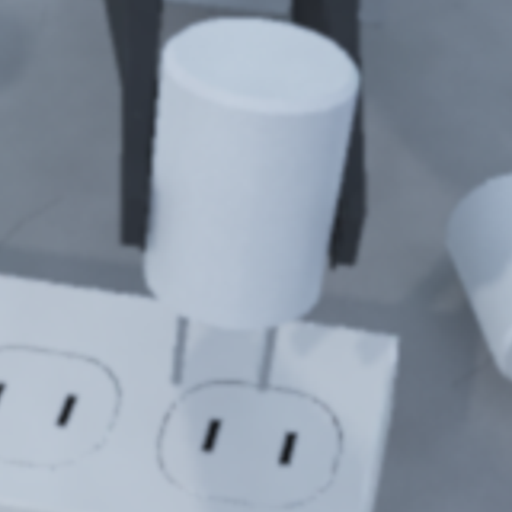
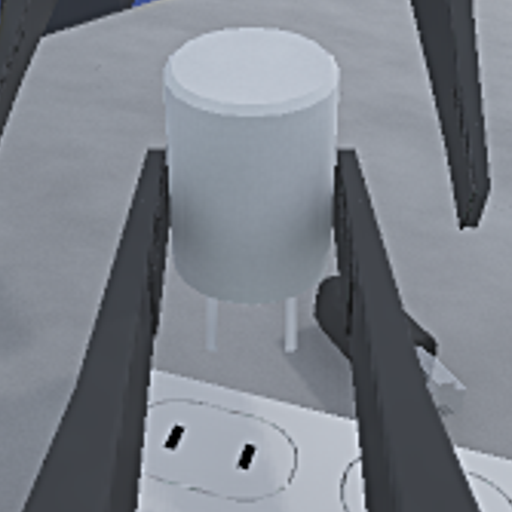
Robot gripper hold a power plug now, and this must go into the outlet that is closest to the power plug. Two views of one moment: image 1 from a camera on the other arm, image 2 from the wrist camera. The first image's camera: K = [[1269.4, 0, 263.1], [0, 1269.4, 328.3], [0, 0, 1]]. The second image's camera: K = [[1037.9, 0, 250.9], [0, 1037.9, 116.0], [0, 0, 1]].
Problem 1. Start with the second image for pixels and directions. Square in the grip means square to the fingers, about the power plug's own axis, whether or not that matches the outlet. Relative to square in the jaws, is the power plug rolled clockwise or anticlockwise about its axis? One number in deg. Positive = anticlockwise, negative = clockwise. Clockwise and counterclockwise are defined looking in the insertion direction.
0
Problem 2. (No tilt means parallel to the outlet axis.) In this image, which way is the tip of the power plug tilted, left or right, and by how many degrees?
Right, 7 degrees
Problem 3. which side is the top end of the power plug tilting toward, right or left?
left
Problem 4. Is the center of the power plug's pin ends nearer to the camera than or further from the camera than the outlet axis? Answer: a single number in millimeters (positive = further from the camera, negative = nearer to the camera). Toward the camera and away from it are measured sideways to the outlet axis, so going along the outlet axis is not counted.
3
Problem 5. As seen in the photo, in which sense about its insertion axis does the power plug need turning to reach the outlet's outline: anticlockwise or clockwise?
clockwise
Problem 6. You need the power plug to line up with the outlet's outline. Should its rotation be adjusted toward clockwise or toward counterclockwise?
It should be adjusted toward clockwise.
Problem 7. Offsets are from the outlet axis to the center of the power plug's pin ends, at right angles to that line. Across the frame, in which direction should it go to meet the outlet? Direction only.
left
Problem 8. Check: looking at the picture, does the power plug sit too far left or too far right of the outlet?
Too far right
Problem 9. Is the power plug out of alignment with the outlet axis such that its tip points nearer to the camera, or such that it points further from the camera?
Further
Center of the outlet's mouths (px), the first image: (249, 442)
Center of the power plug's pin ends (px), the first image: (219, 376)
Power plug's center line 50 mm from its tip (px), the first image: (261, 69)
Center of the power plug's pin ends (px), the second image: (251, 339)
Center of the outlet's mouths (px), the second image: (210, 446)
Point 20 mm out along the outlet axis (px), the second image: (226, 344)
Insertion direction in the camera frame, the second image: [-0.15, 0.94, 0.32]
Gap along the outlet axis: 20 mm
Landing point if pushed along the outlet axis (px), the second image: (234, 441)
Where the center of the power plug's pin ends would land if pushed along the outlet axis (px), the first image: (224, 454)
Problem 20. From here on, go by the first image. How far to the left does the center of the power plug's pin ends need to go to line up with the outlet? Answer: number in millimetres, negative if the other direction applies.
-4
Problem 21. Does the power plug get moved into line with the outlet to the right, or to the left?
right
